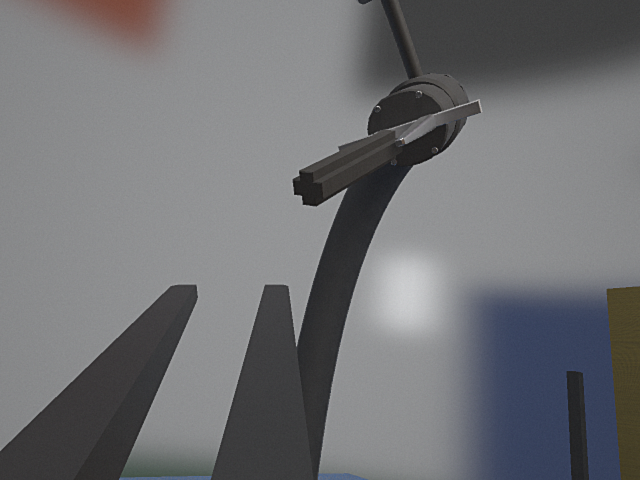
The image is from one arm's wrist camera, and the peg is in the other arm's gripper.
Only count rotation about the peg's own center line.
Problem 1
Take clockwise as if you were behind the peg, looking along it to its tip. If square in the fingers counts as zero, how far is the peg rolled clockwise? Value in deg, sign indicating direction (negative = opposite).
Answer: -17
